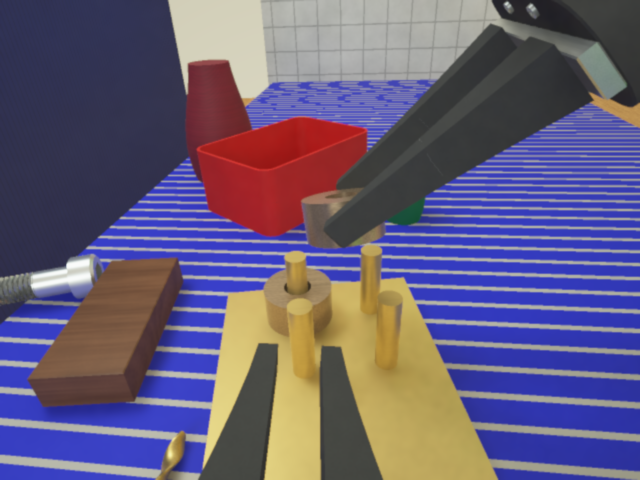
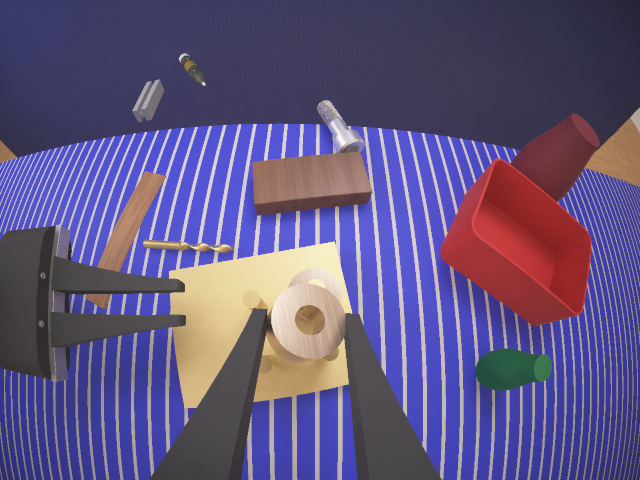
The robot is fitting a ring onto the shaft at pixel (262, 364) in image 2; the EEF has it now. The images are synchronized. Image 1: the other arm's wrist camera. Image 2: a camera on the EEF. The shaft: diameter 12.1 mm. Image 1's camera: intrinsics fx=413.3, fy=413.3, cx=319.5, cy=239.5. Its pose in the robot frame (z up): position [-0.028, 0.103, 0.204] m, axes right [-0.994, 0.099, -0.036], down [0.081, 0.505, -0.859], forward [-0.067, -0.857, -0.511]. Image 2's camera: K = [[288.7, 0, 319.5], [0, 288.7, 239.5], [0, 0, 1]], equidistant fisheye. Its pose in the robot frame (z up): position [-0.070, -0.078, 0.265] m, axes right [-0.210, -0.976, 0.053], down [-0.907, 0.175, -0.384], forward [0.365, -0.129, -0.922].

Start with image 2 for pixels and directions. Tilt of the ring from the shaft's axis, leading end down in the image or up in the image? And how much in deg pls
Down, 8°
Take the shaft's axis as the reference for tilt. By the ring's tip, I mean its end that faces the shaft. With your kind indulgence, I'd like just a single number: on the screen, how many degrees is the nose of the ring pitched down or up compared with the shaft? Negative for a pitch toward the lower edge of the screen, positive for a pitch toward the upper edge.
-8°
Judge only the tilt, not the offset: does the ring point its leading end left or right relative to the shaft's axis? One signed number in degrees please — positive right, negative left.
-15
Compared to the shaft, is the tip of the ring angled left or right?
Left.
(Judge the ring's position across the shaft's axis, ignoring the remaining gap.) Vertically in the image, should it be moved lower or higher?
Lower
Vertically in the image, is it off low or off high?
High
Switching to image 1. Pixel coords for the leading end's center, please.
(346, 236)
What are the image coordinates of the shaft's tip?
(390, 298)
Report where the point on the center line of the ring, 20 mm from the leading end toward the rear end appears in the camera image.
(341, 198)
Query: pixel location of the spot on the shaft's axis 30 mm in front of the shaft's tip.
(393, 244)
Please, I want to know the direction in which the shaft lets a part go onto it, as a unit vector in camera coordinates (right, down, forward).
[0.04, 0.86, 0.51]
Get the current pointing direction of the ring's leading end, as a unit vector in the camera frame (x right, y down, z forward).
[0.14, 0.96, 0.25]
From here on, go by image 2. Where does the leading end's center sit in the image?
(299, 328)
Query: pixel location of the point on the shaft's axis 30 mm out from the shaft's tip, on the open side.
(254, 366)
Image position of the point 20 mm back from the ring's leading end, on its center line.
(309, 320)
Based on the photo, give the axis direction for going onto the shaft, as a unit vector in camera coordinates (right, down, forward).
[-0.05, 0.38, 0.92]
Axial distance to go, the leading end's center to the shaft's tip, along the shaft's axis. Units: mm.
19.6 mm
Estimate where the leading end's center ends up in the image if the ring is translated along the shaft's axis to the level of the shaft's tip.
(300, 331)
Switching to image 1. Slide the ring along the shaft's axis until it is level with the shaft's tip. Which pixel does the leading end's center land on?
(346, 268)
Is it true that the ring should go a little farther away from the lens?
No
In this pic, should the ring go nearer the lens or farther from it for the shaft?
Nearer
